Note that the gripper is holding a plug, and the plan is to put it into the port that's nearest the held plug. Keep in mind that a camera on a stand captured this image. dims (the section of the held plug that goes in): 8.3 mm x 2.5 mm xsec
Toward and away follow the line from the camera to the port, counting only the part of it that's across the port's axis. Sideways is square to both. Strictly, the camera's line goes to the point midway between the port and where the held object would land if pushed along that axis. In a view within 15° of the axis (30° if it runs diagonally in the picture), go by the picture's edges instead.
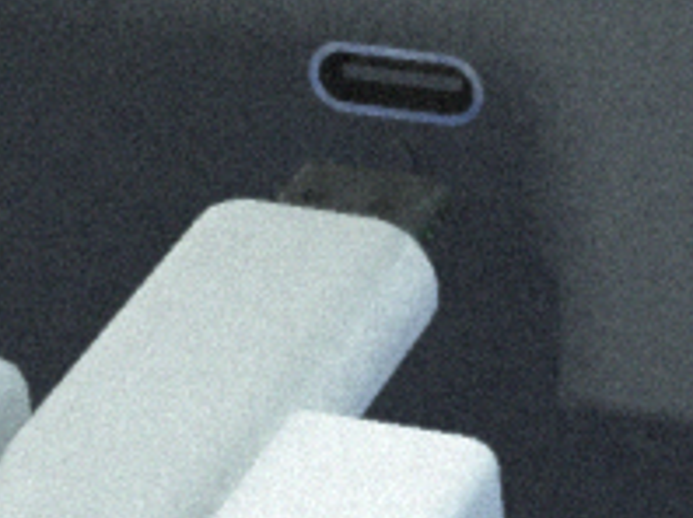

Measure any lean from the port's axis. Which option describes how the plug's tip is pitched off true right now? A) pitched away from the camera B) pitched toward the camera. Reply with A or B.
B
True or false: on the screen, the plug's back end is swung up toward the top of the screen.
False
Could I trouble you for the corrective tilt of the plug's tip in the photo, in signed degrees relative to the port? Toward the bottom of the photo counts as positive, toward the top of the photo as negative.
+5°
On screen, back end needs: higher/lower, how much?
Higher, 5°
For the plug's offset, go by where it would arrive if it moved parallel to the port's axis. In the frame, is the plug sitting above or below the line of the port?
Below
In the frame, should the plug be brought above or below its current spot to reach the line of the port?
Above
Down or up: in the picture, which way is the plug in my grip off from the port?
down
